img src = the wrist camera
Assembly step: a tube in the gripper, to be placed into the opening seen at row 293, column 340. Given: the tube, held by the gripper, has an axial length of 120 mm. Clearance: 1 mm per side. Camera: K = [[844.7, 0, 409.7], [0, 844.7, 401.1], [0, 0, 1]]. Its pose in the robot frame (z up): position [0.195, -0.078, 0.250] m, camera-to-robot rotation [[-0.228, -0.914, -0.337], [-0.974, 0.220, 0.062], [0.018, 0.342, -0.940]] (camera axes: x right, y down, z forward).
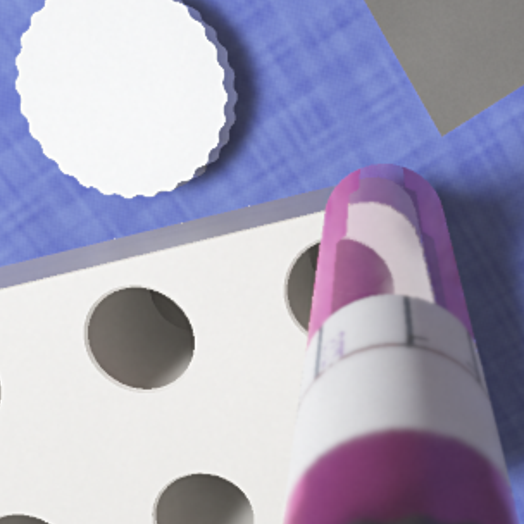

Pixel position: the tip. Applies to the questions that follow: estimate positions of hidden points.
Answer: (384, 222)
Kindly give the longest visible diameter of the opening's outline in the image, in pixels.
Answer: 109
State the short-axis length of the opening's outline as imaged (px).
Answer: 105
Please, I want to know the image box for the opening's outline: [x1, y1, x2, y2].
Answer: [287, 239, 394, 344]
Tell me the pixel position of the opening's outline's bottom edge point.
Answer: (342, 344)
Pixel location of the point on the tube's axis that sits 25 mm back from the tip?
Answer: (386, 273)
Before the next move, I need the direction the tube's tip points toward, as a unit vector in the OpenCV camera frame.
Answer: [-0.04, -0.51, 0.86]
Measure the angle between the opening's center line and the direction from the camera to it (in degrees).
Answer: 13
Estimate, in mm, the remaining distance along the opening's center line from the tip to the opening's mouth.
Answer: Unclear when looking along the axis: probably 16 to 36 mm. A look from the side would settle it.
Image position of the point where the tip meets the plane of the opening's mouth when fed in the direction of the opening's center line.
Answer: (385, 203)
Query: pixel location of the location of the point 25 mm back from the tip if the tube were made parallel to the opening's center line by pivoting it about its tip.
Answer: (382, 244)
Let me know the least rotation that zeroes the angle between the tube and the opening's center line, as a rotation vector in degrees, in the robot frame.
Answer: [1, 11, 0]
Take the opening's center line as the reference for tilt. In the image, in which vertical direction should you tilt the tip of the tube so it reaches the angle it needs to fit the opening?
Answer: Down
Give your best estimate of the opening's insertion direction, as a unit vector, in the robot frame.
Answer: [0.00, 0.00, -1.00]
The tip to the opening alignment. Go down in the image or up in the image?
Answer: down
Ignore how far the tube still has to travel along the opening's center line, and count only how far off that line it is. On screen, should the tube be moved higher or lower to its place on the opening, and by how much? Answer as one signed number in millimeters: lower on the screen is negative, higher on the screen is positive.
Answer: -20.0 mm
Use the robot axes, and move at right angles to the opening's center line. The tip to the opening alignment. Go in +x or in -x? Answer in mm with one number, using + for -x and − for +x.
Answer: +17.1
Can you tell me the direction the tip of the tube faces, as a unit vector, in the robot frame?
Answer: [0.19, -0.02, -0.98]
